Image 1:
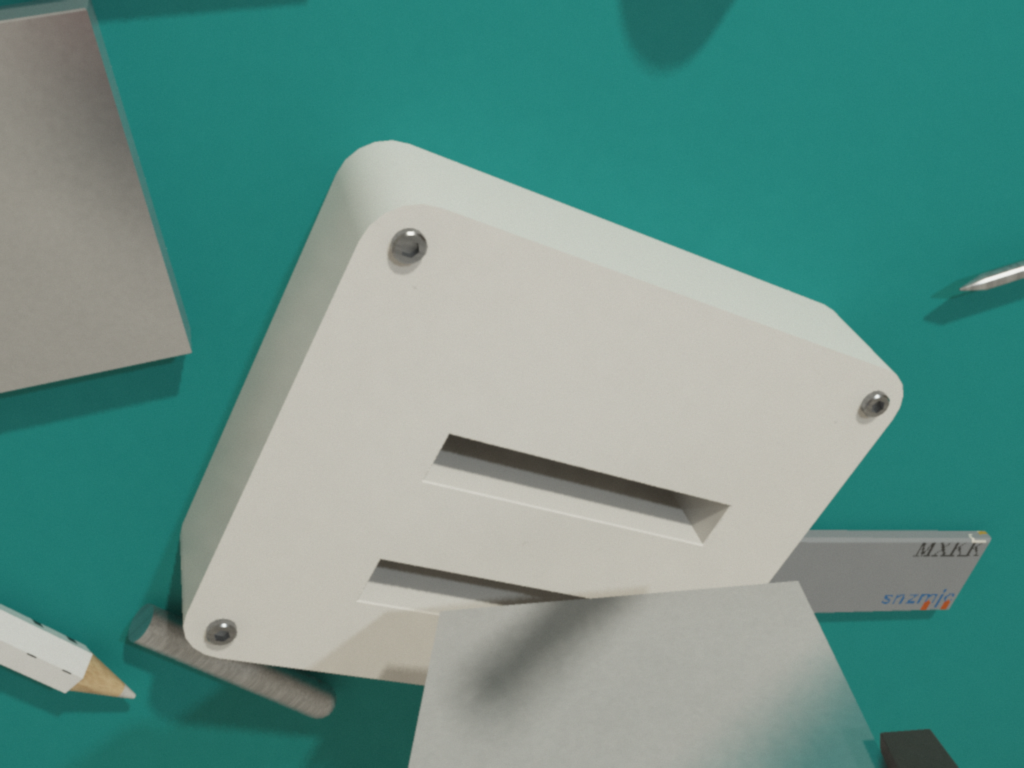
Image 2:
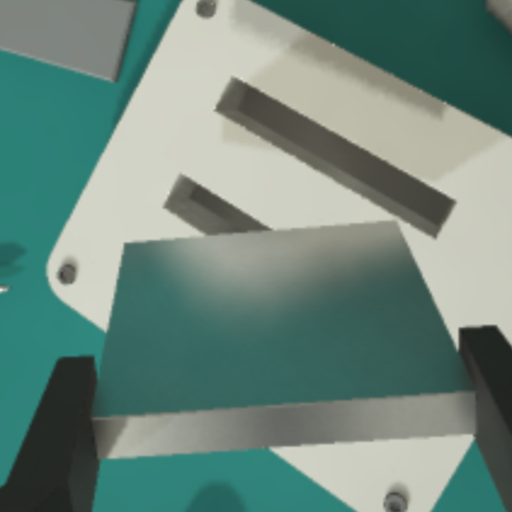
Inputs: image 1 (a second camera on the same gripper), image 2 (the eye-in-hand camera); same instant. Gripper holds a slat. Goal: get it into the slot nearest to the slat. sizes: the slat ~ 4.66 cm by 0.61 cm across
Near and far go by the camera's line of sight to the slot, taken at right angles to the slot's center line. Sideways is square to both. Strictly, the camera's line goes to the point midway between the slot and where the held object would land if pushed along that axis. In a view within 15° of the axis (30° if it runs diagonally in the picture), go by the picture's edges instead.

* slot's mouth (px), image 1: (586, 494)
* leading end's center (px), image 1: (619, 616)
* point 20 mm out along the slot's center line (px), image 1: (636, 593)
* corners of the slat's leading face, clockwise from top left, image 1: (440, 610), (797, 580), (799, 622), (446, 651)
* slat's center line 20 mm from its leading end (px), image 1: (629, 702)
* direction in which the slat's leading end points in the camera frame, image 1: [0.03, -0.28, 0.96]
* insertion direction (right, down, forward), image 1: [-0.26, -0.56, 0.79]
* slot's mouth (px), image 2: (273, 253)
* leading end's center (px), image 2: (260, 246)
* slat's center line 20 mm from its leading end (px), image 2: (268, 312)
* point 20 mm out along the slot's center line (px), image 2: (248, 273)
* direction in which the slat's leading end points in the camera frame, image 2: [0.03, -0.28, 0.96]
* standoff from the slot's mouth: 19.2 mm
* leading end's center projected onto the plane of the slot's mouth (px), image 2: (283, 231)
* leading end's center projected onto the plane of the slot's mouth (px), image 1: (573, 520)
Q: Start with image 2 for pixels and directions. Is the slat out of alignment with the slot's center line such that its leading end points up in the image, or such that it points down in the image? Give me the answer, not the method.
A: up
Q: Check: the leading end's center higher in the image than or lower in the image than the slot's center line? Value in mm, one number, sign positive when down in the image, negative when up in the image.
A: -4.5
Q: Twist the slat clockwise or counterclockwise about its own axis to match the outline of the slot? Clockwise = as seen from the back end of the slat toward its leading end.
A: clockwise
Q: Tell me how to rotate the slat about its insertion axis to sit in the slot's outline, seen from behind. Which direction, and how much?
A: Clockwise, 32 degrees
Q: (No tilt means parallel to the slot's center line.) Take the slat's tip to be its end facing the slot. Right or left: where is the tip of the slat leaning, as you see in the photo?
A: left
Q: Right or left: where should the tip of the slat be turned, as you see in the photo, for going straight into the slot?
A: right
